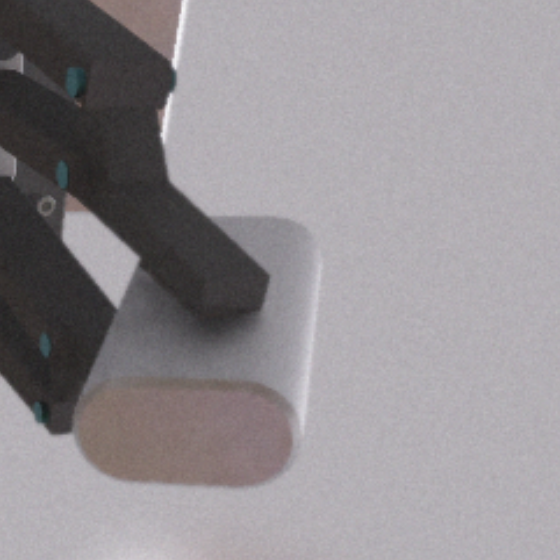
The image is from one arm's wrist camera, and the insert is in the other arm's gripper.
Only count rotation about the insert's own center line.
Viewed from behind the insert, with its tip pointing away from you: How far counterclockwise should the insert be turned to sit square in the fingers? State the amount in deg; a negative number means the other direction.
10
